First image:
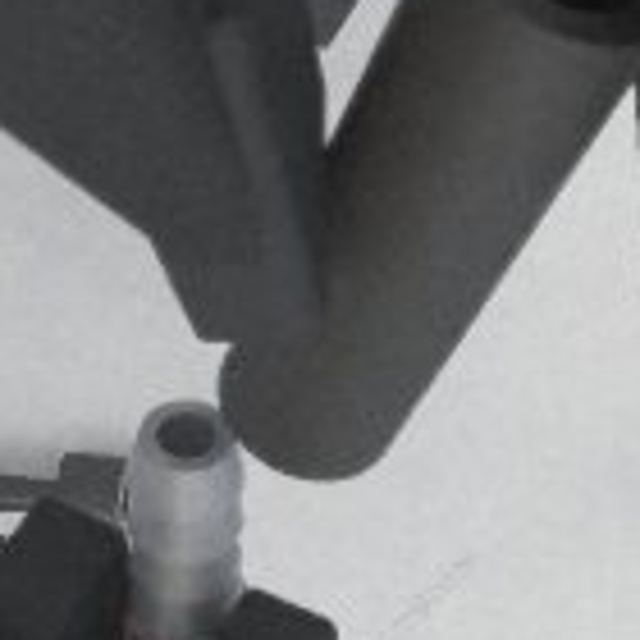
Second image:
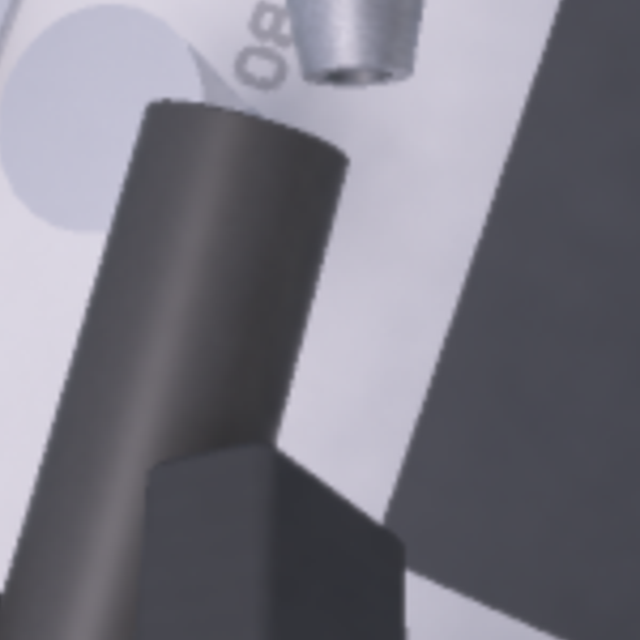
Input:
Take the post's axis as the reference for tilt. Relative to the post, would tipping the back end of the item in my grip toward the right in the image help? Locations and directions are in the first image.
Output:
No
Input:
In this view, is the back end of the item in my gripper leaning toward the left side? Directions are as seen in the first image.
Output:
No
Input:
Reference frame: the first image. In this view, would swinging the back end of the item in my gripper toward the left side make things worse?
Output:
No
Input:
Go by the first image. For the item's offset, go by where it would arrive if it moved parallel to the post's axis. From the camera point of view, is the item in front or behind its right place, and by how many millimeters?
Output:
Behind, 1.7 mm
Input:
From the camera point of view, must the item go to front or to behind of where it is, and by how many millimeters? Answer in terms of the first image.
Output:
To front, 1.7 mm
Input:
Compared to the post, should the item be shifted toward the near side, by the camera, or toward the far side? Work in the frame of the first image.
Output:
Toward the near side, 1.7 mm.
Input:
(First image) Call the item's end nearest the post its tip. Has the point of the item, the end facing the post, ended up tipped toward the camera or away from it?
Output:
Away from it
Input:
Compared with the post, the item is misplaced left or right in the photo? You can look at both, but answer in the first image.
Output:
Right
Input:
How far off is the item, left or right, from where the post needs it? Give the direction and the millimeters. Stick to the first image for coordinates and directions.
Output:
8.8 mm right
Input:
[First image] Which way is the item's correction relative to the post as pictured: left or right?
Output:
Left
